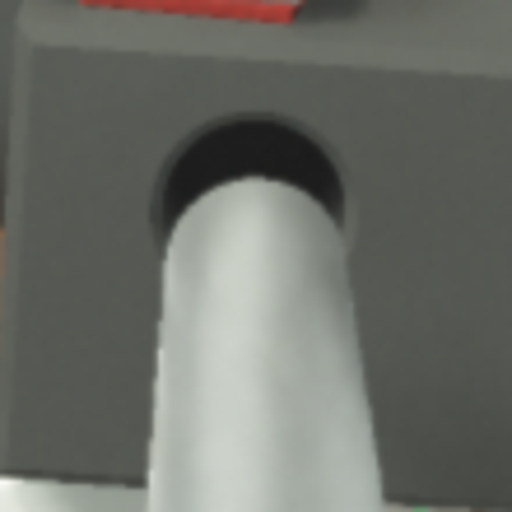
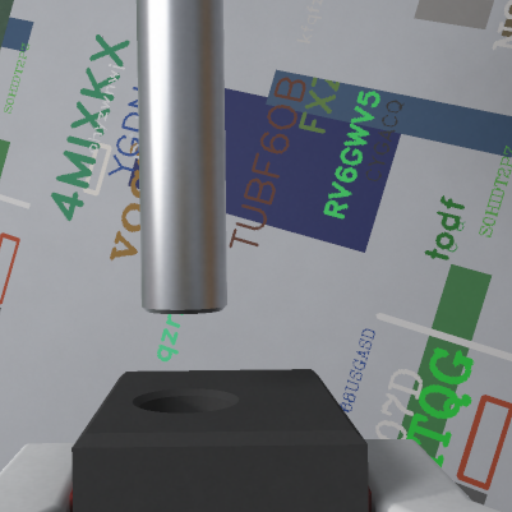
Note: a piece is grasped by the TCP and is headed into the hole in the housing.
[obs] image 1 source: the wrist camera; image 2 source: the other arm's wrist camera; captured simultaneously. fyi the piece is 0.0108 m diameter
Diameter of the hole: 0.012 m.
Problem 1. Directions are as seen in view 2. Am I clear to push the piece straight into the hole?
Yes. It's lined up and straight, so guide it straight in.
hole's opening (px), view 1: [253, 212]
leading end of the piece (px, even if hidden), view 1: [255, 264]
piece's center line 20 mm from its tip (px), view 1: [260, 373]
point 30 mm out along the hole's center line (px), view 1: [259, 364]
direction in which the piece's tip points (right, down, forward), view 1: [0.01, -0.17, 0.99]
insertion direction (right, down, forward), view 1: [0.01, -0.17, 0.99]
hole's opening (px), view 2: [185, 399]
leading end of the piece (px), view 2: [184, 310]
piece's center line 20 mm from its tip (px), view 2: [182, 151]
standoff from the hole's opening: 11.5 mm
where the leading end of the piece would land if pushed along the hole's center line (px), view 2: [185, 399]
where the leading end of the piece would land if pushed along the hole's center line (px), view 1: [253, 212]
